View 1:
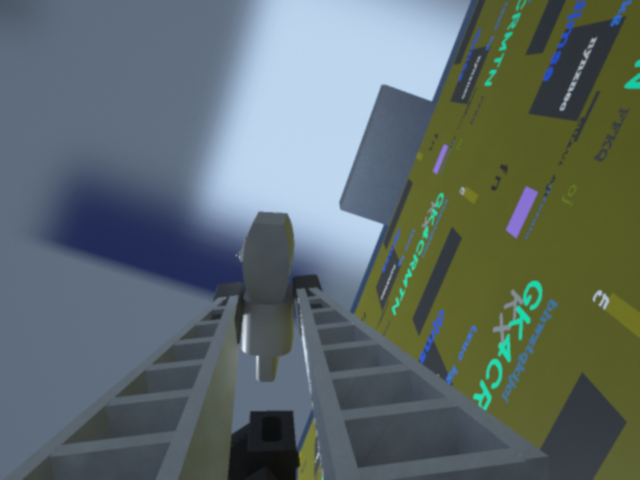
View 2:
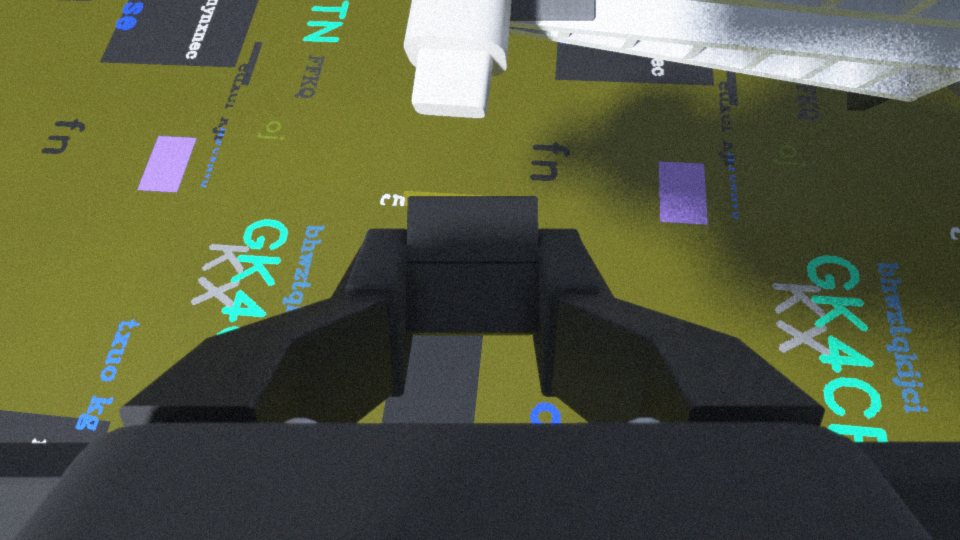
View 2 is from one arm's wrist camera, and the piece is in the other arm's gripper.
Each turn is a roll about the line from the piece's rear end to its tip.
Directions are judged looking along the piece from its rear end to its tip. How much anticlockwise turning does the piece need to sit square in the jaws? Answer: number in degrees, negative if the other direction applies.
8
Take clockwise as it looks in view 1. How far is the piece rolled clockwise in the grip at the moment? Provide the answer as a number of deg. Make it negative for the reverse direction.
8
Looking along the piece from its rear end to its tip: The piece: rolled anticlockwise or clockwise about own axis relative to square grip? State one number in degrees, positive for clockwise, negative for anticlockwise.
8
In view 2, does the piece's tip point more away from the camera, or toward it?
Toward
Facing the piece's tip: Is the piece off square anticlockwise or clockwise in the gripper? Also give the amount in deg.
8 degrees anticlockwise
